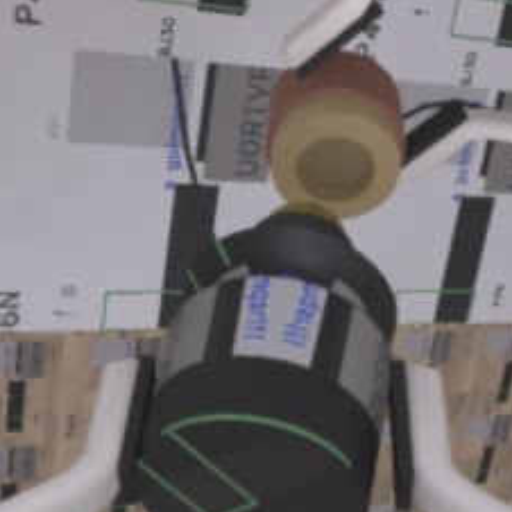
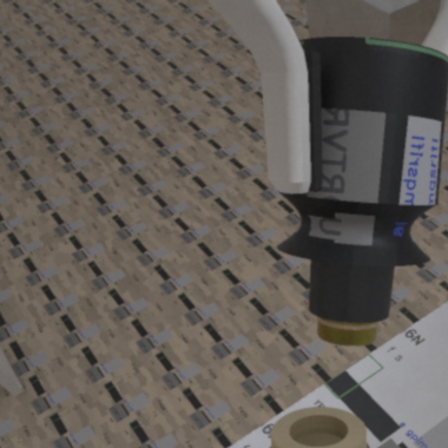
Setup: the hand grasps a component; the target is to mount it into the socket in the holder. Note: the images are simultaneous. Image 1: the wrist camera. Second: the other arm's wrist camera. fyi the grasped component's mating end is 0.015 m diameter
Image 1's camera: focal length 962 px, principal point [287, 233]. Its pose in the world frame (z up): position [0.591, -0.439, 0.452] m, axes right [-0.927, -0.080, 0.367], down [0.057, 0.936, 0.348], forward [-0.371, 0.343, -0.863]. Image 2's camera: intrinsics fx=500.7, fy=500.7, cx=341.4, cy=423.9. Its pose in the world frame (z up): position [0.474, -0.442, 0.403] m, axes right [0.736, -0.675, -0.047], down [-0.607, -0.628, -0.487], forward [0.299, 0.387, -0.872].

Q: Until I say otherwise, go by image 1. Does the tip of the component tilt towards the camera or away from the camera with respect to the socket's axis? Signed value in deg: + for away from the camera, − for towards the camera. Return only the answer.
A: 0
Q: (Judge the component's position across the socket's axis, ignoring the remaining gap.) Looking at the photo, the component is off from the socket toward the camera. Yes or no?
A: Yes
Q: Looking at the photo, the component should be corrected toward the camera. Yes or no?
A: No
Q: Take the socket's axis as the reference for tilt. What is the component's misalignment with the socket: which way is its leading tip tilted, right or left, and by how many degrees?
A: Right, 6 degrees
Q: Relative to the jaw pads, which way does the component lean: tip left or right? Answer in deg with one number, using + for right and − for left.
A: 6
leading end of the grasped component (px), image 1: [304, 233]
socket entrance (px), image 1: [335, 170]
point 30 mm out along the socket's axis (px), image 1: [336, 267]
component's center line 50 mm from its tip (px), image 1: [258, 458]
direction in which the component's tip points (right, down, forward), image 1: [0.14, -0.62, 0.77]
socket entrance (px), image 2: [318, 430]
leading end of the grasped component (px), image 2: [346, 336]
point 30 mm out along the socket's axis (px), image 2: [315, 325]
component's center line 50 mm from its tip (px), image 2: [365, 96]
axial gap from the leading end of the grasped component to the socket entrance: 26.7 mm
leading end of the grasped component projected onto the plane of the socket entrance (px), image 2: [346, 427]
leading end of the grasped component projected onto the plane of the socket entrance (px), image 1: [307, 149]
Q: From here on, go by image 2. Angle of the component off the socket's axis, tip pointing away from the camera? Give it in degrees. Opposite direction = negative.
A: -5
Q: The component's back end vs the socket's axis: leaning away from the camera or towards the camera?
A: away
